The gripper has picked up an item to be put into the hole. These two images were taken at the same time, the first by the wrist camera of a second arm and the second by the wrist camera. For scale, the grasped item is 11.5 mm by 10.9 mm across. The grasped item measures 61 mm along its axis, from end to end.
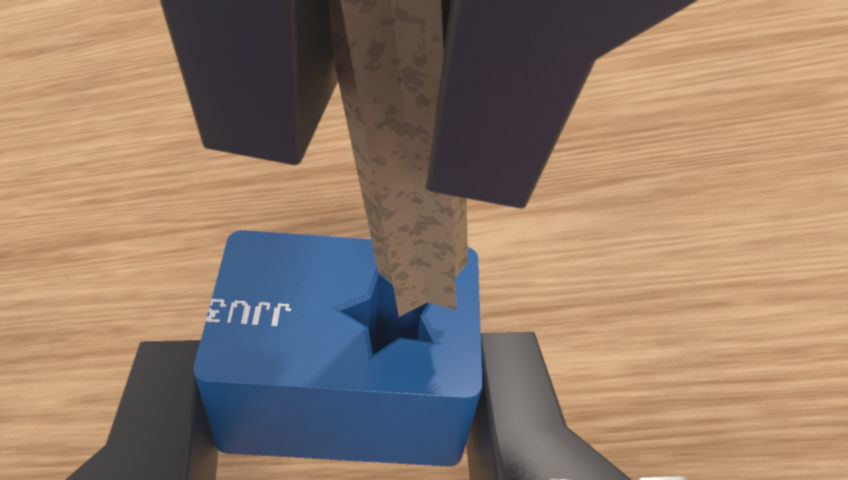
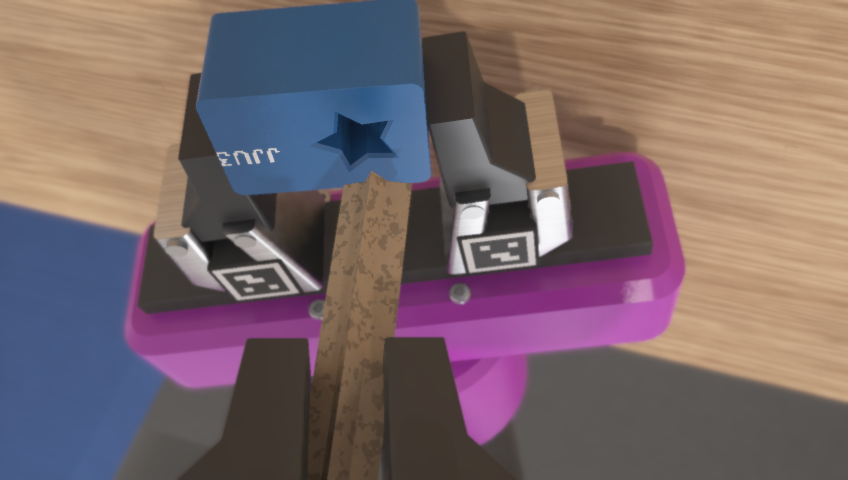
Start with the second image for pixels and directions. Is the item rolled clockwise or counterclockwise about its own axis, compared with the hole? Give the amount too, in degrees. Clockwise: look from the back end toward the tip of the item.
clockwise, 11°
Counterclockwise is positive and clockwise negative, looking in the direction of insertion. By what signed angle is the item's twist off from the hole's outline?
-11°
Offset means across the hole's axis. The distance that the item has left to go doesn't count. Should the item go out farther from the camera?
No
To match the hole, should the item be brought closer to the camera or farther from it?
Closer
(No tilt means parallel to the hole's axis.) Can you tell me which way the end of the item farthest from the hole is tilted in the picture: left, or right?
Left
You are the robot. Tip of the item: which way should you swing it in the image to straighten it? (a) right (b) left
b
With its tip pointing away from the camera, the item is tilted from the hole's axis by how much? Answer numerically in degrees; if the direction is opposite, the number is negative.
-7
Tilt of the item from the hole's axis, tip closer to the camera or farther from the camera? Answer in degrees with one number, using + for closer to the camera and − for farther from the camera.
7
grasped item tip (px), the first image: x=424, y=280
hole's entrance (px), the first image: x=392, y=311
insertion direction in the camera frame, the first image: [-0.08, 0.65, 0.75]
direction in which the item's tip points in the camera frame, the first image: [0.06, 0.57, 0.82]
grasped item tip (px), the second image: x=380, y=189
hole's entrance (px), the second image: x=357, y=142
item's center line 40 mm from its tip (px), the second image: x=347, y=431
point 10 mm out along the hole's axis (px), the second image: x=357, y=188
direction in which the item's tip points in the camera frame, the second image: [0.09, -0.89, 0.45]
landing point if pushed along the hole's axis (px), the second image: x=379, y=146
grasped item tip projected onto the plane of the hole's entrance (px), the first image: x=418, y=322
